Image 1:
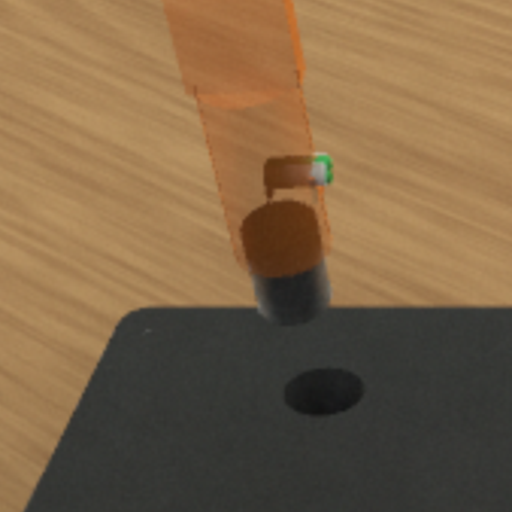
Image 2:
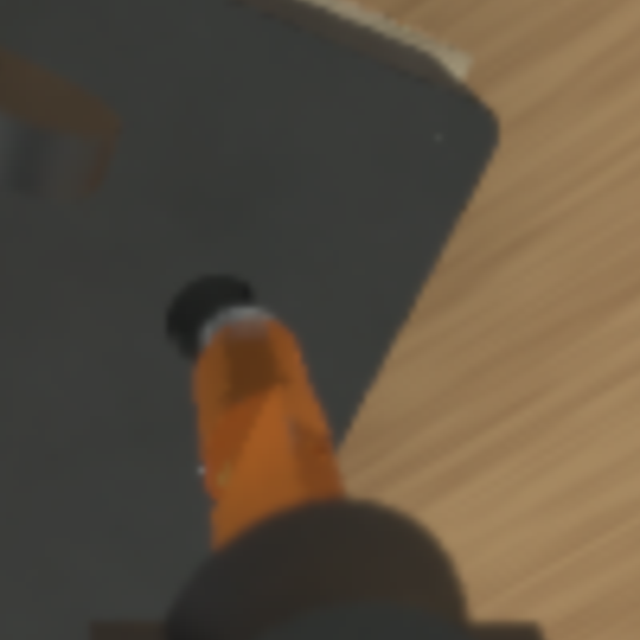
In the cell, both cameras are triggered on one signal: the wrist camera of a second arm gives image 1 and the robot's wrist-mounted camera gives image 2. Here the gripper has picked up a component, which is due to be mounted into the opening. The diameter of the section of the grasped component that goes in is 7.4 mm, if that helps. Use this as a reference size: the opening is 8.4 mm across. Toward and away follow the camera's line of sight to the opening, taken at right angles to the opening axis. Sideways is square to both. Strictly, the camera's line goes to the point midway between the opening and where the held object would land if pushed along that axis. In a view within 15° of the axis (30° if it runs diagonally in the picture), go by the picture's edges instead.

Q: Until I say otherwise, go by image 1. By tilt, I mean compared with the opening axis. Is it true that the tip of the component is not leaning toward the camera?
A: Yes
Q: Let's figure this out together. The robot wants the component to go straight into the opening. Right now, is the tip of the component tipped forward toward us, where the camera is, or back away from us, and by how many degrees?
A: Back away from us, 12 degrees.
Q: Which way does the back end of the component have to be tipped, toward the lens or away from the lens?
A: Away from the lens
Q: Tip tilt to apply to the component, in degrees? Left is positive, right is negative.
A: +6°
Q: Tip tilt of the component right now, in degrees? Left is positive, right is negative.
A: -6°
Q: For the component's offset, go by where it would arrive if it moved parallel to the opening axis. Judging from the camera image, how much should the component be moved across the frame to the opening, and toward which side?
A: 2.2 mm toward the right
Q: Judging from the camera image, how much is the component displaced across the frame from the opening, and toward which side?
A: 2.2 mm toward the left
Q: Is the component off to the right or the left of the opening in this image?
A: The left
